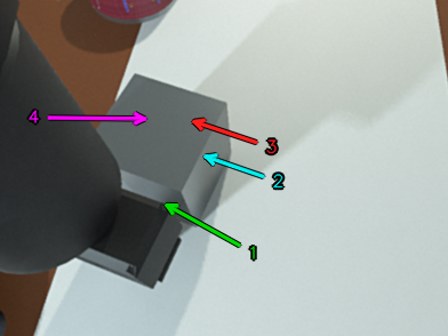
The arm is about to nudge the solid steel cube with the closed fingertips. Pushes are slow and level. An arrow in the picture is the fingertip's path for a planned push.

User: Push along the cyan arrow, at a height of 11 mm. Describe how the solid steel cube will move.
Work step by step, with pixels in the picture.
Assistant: The push goes from [262, 176] to [206, 156].
In the picture, it goes mostly left.
The center of mass is at [167, 153]. Projected to the push's height, it's at [172, 167].
The push's line passes above the center of mass.
Pushing left, above the center of mass, turns it counterclockwise.
Answer: It slides, and turns counterclockwise by about 20° (seen from above).
